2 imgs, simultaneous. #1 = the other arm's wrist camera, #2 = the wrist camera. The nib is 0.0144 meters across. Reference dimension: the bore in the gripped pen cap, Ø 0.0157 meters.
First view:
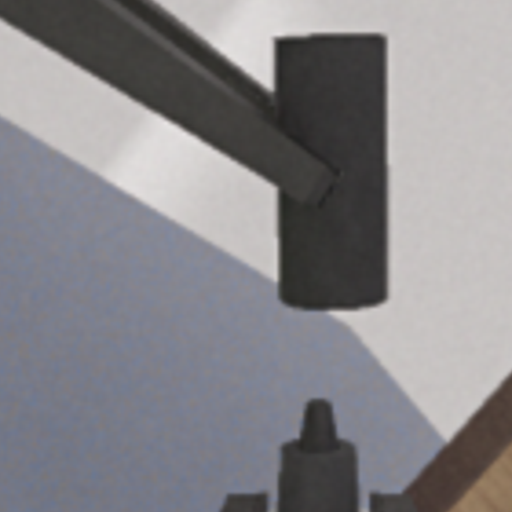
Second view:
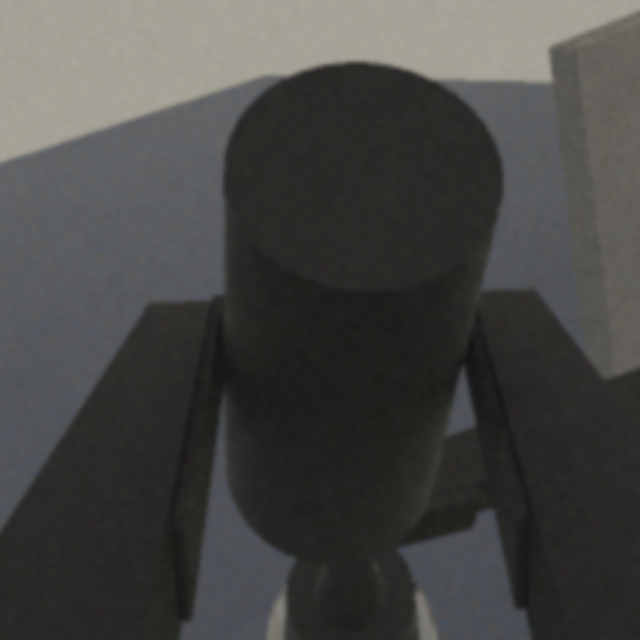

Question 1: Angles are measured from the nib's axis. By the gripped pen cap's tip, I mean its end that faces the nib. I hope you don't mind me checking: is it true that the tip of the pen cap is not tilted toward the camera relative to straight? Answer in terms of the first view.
Yes
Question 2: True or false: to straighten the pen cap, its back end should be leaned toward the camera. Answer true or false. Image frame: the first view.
false
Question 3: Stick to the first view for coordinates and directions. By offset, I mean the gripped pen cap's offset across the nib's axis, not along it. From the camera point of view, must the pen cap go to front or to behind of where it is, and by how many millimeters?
To front, 1 mm
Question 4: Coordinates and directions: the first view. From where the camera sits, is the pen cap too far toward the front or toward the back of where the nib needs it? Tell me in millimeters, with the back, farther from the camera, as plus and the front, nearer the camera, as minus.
+1 mm
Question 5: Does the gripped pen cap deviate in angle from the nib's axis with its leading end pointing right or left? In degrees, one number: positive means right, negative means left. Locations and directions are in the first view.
+1
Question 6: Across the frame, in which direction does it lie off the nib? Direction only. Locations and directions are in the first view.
right
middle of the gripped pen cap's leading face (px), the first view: x=334, y=299
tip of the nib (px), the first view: x=318, y=402
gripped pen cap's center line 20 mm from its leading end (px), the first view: x=331, y=179
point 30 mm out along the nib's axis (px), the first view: x=318, y=222
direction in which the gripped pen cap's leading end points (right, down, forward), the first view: [0.02, 0.98, 0.18]
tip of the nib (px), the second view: x=349, y=563
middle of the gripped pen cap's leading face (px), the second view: x=330, y=459
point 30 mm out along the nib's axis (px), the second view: x=344, y=413
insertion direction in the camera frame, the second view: [0.02, 0.70, 0.71]
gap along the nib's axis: 17 mm
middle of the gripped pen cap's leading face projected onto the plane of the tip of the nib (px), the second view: x=334, y=539
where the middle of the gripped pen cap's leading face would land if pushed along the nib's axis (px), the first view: x=333, y=401
